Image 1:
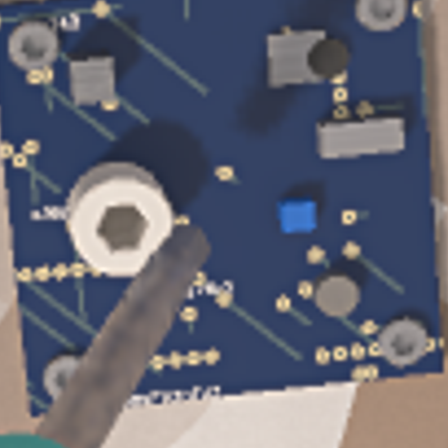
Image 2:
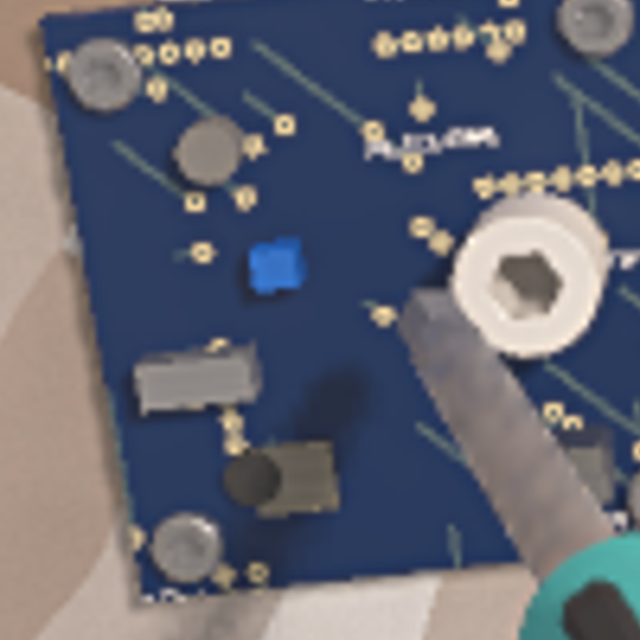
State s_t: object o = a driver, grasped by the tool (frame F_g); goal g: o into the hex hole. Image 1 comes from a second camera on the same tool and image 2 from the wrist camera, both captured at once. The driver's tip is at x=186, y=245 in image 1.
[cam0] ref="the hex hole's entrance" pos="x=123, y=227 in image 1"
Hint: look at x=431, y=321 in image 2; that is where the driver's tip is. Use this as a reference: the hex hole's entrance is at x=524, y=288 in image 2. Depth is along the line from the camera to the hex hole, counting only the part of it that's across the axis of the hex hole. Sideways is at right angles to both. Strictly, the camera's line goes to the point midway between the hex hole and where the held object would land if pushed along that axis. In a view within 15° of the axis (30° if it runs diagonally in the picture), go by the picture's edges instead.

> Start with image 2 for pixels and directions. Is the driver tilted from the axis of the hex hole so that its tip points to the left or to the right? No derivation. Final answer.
Left
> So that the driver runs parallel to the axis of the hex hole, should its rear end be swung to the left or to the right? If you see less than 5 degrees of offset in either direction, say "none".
Left
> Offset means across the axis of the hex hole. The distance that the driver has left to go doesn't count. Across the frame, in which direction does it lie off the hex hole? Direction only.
left
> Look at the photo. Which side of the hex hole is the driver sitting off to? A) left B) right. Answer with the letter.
A
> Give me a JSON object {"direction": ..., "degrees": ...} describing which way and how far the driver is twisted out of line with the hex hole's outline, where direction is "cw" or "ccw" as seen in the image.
{"direction": "cw", "degrees": 9}
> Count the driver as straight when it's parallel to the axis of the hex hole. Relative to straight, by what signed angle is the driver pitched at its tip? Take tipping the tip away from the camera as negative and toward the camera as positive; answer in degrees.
-10°
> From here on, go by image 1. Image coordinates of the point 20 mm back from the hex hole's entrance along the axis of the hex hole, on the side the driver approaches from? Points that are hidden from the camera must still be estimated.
x=140, y=271
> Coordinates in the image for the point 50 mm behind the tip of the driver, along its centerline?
x=101, y=384
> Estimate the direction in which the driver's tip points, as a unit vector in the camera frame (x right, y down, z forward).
[0.31, -0.26, 0.92]
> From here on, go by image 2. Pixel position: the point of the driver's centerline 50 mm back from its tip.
x=536, y=492
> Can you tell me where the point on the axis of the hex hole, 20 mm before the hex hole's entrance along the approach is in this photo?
x=494, y=356
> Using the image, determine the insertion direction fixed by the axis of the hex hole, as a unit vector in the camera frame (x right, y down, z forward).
[0.01, -0.22, 0.98]
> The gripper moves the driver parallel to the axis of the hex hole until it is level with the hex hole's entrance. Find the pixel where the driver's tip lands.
x=447, y=290
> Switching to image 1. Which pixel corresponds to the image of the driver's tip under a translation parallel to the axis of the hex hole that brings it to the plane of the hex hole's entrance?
x=177, y=225
